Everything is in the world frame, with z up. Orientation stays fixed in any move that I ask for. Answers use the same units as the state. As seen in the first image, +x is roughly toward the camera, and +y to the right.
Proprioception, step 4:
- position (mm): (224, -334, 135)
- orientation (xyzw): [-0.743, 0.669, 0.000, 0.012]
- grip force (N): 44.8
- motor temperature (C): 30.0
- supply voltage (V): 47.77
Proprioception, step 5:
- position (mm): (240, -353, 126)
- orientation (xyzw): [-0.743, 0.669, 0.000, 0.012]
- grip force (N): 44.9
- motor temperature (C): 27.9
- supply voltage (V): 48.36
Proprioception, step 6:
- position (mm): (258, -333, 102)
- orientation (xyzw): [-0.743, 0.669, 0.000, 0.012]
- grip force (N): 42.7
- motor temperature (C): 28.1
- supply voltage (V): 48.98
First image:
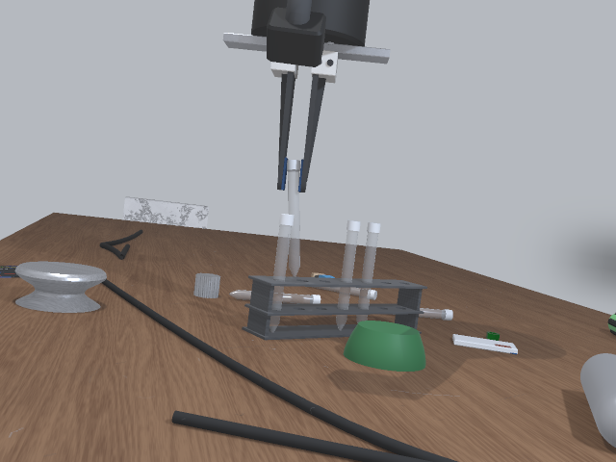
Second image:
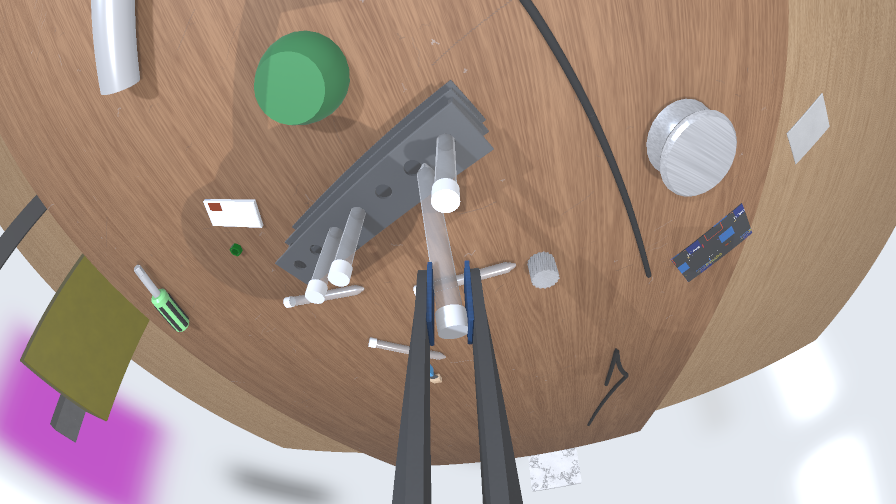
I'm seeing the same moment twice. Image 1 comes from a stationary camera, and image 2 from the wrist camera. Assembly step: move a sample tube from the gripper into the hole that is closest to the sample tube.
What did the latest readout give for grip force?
42.7 N
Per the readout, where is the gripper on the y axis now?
-333
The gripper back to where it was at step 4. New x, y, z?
(224, -334, 135)
